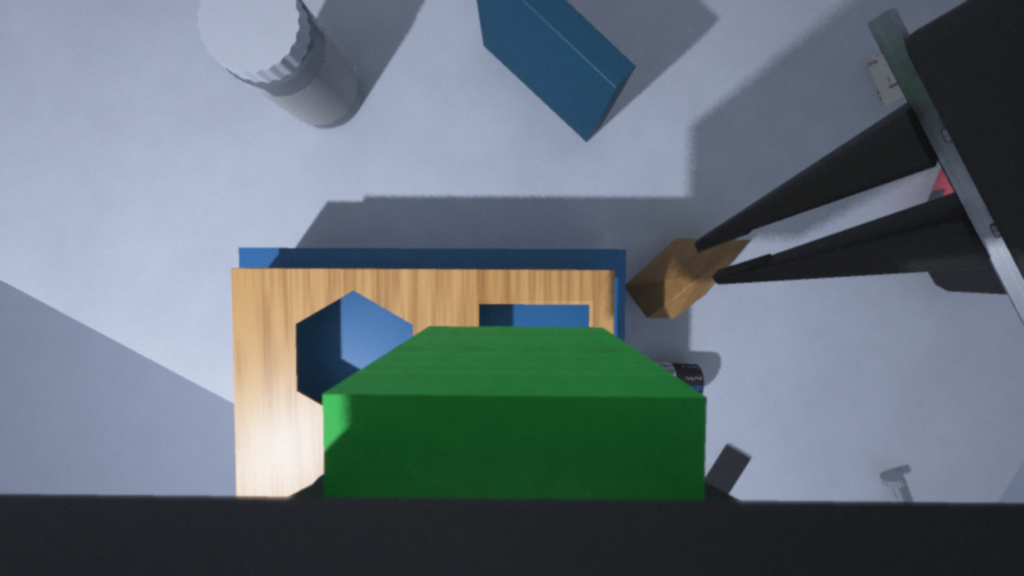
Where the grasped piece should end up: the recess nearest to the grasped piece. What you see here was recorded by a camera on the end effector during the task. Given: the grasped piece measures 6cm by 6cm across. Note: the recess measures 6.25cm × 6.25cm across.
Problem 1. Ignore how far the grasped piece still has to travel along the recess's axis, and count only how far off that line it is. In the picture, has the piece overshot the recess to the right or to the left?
It has overshot to the left.

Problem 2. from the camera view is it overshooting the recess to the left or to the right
to the left

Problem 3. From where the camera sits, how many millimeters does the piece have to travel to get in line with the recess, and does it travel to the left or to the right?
10 mm, to the right

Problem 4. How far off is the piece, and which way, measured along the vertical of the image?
1 mm toward the top
